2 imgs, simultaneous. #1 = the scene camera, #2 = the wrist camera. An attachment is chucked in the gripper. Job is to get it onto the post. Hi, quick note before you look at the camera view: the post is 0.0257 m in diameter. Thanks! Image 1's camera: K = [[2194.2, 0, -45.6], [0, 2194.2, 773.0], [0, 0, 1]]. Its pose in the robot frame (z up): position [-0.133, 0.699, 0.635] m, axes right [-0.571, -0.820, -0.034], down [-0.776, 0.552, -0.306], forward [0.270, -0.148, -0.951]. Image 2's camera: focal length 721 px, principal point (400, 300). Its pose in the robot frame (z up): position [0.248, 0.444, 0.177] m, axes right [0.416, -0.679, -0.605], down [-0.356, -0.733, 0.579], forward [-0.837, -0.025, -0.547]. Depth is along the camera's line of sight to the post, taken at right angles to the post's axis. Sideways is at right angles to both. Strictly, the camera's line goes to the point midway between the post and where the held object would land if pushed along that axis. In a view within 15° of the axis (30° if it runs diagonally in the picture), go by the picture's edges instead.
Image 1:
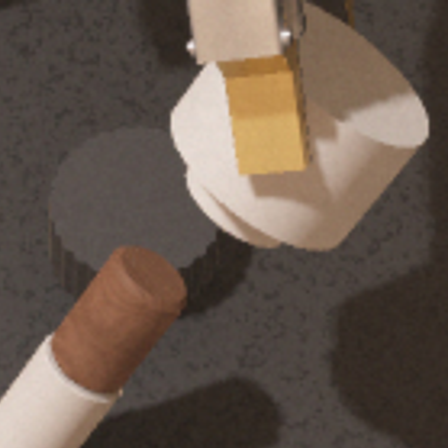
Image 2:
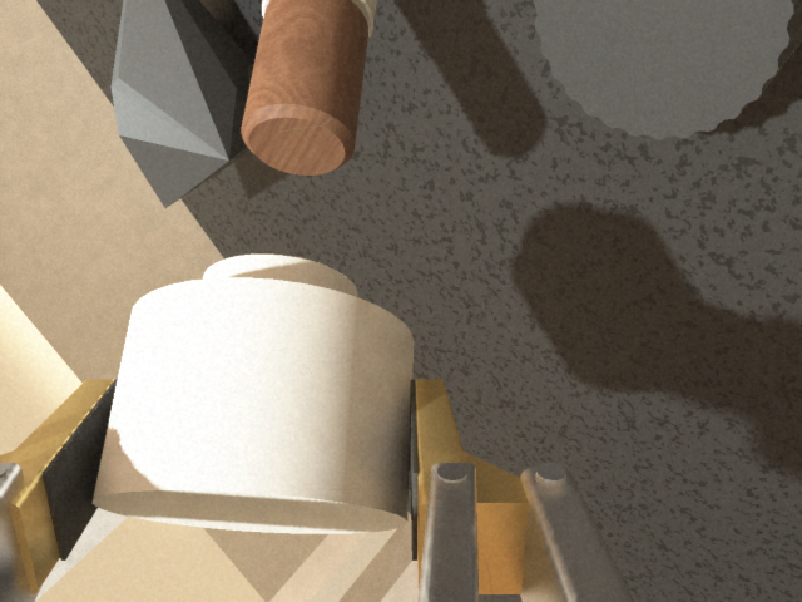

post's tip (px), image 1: (153, 274)
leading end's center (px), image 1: (235, 205)
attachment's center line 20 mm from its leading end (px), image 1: (278, 149)
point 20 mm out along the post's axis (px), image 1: (192, 222)
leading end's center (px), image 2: (281, 288)
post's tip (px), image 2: (297, 148)
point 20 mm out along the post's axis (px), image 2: (284, 225)
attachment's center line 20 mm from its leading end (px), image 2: (271, 377)
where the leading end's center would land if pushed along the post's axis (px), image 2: (301, 165)
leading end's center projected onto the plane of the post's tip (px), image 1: (171, 288)
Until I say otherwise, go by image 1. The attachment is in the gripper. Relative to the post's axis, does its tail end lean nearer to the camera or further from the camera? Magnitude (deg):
further, 2 degrees
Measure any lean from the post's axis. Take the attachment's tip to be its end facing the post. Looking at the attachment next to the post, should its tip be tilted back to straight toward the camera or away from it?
Its tip should be tilted back away from the camera.
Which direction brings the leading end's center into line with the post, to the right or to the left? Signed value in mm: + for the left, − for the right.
7
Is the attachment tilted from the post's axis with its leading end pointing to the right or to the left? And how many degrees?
0 degrees
